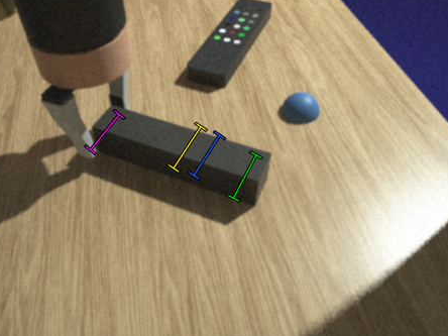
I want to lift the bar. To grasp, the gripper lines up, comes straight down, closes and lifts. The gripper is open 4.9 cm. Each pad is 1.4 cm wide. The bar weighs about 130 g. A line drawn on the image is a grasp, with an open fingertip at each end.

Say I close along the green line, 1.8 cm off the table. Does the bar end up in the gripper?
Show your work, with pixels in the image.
Open fingertips: (233, 198) and (256, 155)
Way in: clear.
The fingers overlap it by 1.4 cm from their tips.
Width at the pads: 3.1 cm
Once gripped, the pads press on it head-on.
Weight: about 130 g
Center of mass: (179, 152), 6.1 cm horizontally from the middle of where it's gripped
The pads can hold that.
Answer: Yes
